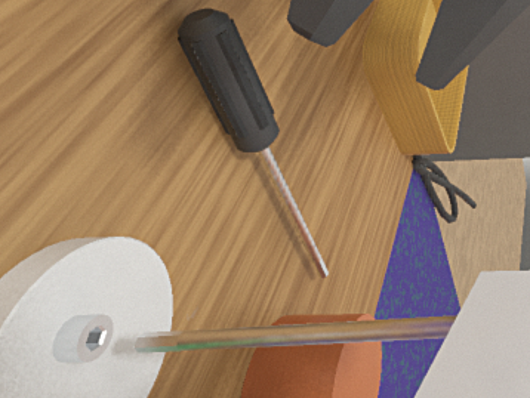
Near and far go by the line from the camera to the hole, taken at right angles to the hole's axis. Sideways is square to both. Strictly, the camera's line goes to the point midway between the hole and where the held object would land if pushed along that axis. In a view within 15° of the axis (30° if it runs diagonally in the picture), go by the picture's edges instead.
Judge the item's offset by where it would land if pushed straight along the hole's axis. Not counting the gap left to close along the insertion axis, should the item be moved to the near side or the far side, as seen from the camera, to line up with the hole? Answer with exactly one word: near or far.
near
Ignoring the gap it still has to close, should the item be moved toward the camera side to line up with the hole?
Yes
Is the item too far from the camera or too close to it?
Too far from the camera, by 2.0 mm.
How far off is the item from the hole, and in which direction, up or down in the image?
0.9 mm down
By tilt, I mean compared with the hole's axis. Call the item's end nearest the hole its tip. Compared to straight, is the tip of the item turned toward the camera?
No
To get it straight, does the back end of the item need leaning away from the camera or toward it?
Away from the camera
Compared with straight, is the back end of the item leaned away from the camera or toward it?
Toward the camera
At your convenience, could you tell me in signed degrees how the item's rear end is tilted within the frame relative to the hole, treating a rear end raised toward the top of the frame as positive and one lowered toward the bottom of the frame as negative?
+2°
